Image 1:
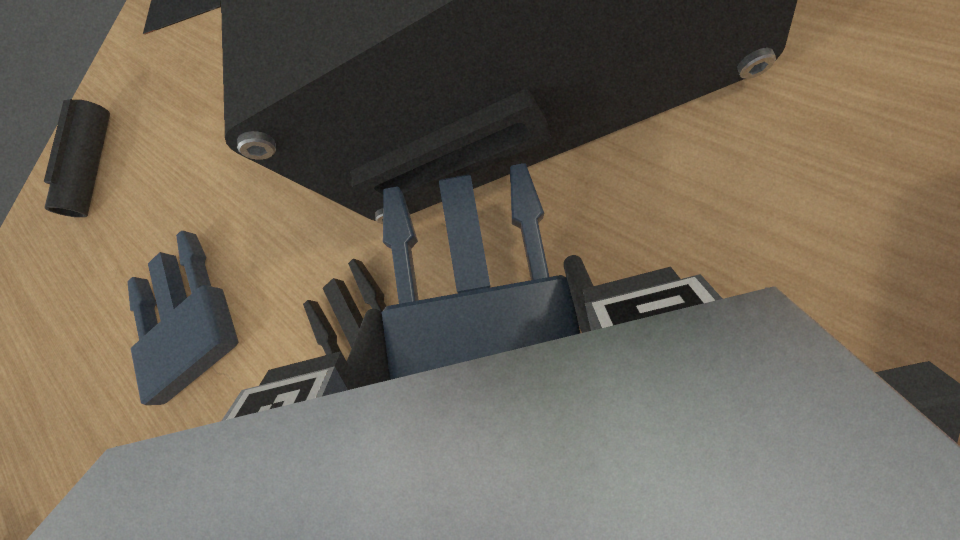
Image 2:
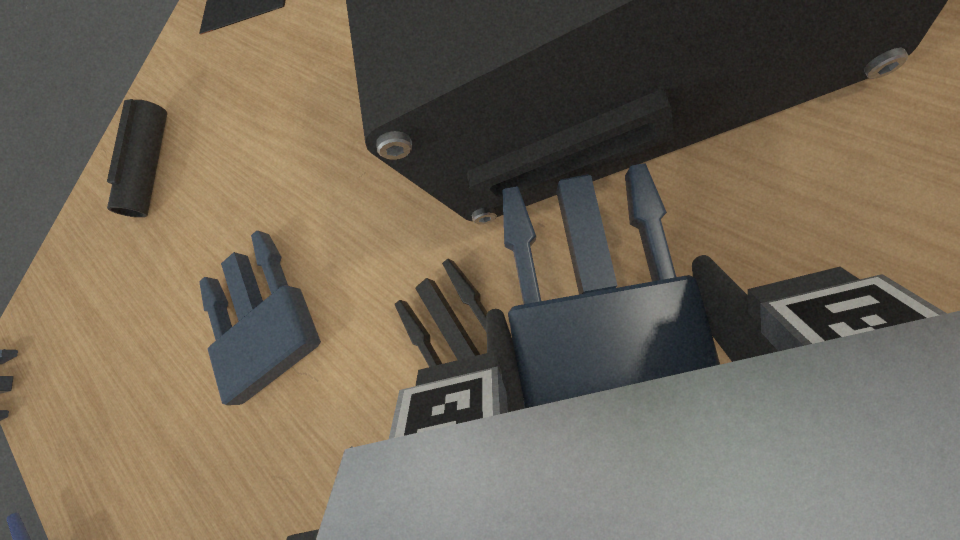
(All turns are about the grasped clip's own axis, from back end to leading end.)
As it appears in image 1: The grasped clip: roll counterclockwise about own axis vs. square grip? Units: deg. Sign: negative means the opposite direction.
-8
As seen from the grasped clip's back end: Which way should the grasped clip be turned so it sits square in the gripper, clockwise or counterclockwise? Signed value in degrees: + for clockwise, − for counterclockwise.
-8
